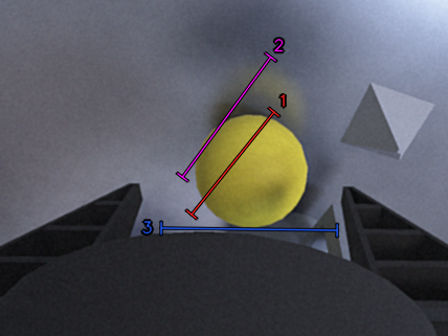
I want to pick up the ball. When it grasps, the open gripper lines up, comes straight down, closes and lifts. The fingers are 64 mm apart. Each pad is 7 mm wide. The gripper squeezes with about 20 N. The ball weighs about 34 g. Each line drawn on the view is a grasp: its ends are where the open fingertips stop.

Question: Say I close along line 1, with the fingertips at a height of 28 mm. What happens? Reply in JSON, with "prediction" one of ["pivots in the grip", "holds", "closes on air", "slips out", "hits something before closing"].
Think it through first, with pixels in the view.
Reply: Open fingertips: (191, 214) and (274, 112)
Way in: clear.
The fingers overlap it by 19 mm from their tips.
Width at the pads: 44 mm
Once gripped, the pads press on it about 20° from head-on.
Weight: about 34 g
Center of mass: (251, 171), 10 mm horizontally from the middle of where it's gripped
The pads can hold that.
Answer: {"prediction": "holds"}
